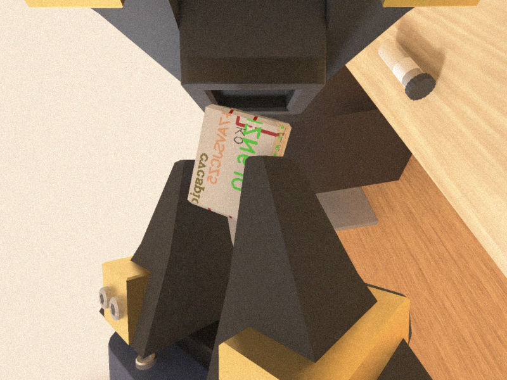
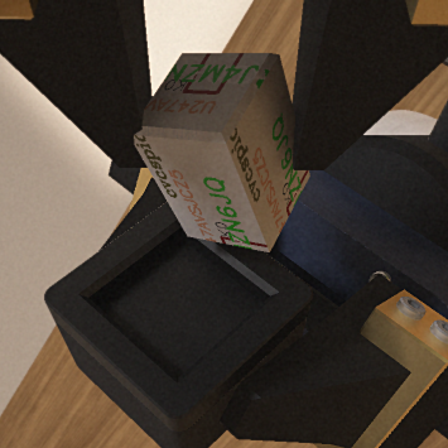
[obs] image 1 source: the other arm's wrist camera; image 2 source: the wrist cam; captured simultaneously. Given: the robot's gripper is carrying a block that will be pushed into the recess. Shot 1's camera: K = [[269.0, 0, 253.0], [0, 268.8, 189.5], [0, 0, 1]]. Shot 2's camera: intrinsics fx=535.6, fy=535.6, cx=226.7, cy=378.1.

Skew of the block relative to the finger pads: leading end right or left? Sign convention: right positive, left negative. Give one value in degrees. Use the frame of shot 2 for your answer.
20
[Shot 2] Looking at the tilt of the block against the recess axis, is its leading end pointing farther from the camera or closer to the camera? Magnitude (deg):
1 degree closer
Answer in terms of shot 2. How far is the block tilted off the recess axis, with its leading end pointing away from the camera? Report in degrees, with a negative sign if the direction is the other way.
-1
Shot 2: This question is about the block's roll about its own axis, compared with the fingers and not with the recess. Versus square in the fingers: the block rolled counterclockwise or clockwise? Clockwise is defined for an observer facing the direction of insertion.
Clockwise
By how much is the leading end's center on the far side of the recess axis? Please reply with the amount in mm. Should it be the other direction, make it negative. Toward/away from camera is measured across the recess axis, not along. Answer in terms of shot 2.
12.0
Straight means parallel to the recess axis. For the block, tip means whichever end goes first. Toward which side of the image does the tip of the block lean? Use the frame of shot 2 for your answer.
Right
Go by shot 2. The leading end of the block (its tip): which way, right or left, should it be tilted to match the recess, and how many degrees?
Left, 20°
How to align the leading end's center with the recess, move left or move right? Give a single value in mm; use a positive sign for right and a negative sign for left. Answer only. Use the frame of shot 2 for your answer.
-12.0
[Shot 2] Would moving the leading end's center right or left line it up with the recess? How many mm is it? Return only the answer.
12.0 mm left
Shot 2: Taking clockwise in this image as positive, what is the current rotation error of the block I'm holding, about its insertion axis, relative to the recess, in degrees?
-16°
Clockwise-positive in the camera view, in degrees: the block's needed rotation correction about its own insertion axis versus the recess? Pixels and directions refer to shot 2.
16°
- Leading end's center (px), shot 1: (253, 114)
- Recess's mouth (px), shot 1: (253, 102)
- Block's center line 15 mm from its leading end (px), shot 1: (238, 176)
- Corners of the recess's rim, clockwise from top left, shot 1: (208, 91), (297, 90), (286, 110), (219, 110)
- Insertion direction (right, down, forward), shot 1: [0.00, -1.00, -0.07]
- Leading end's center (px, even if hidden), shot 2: (249, 210)
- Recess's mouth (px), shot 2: (179, 293)
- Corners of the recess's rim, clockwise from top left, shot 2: (87, 293), (180, 222), (270, 292), (177, 374)
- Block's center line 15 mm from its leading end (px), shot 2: (219, 137)
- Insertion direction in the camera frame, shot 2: [-0.02, 0.45, 0.89]
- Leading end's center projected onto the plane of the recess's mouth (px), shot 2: (247, 238)
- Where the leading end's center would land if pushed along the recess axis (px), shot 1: (253, 83)
